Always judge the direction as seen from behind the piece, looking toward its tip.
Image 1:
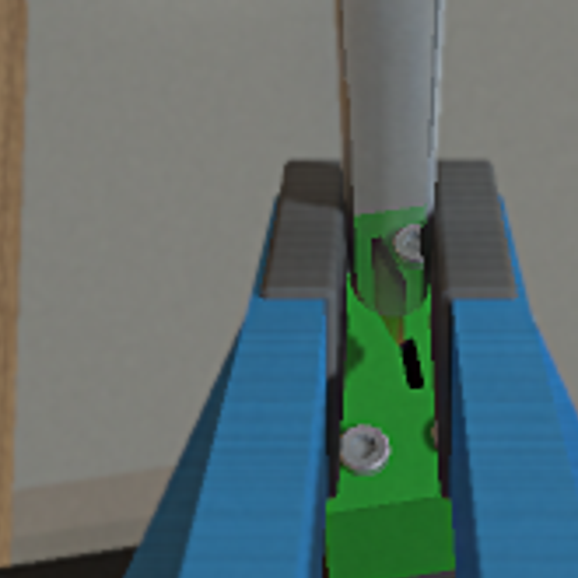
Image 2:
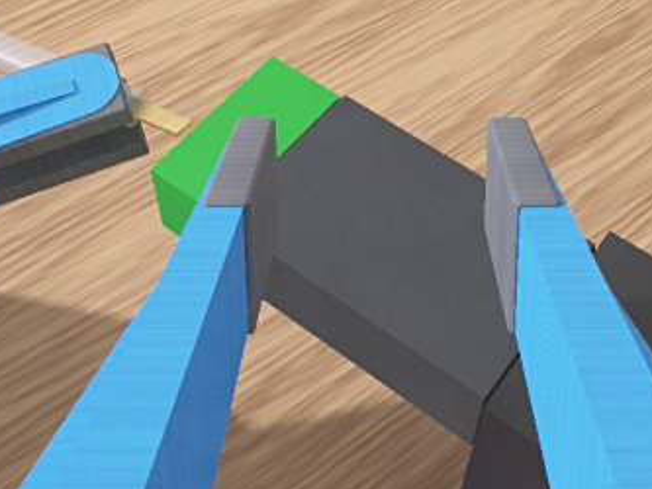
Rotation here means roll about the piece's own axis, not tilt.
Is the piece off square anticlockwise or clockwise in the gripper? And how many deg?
27 degrees anticlockwise
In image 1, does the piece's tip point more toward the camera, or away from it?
Away
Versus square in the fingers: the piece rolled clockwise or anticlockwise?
Anticlockwise
